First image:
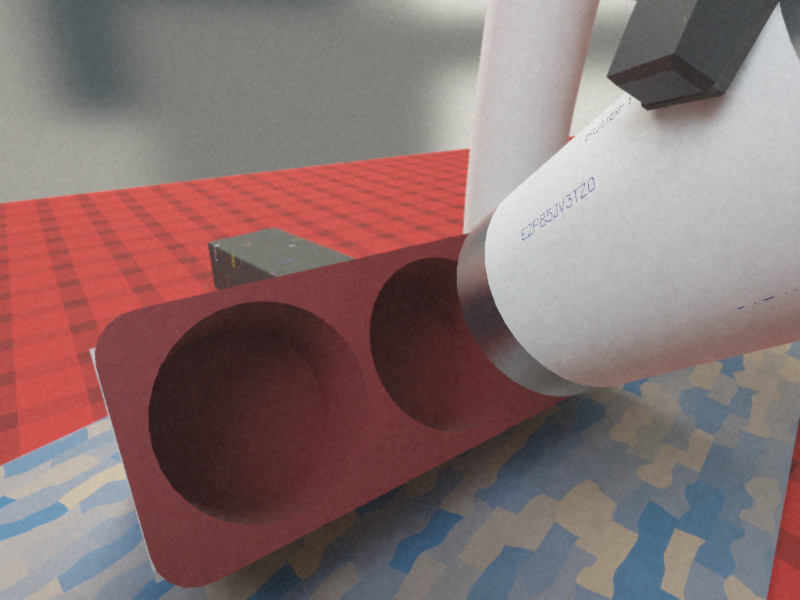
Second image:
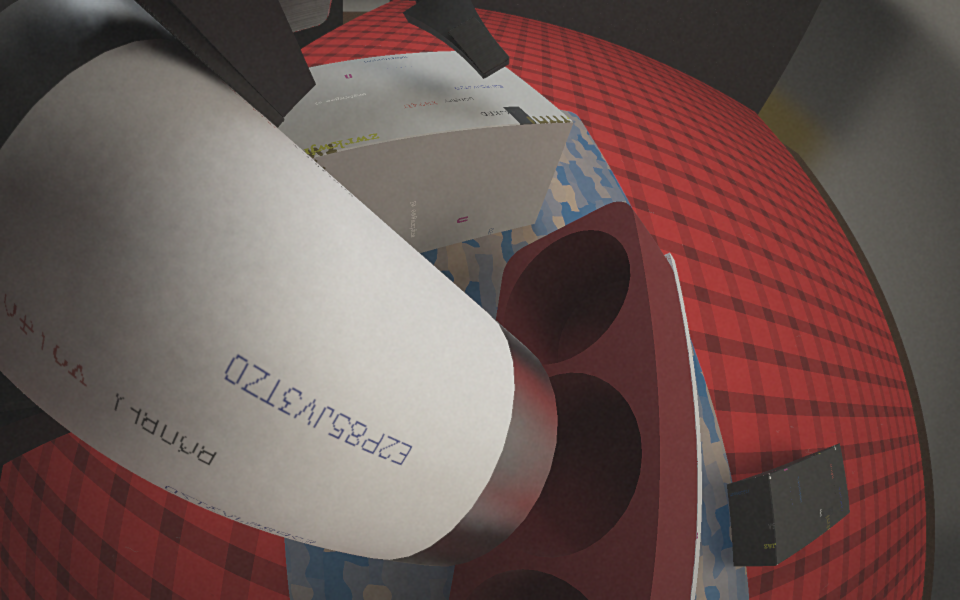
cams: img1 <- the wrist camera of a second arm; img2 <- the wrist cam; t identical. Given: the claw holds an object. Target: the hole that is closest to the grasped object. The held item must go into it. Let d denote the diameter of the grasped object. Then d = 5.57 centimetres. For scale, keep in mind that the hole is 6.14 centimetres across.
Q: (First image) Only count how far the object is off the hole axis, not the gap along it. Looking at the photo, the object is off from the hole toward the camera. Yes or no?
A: No

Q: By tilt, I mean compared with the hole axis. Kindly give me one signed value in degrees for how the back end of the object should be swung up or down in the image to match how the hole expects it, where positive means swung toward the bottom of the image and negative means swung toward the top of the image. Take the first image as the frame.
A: +5.8°

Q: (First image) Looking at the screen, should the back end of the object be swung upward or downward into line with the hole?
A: downward

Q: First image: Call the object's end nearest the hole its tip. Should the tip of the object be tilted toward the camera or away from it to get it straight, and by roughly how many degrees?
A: Toward the camera, 3.1°

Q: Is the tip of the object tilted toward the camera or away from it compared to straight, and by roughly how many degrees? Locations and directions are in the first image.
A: Away from the camera, 3.1°

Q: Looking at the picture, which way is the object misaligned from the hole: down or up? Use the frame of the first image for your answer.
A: Up
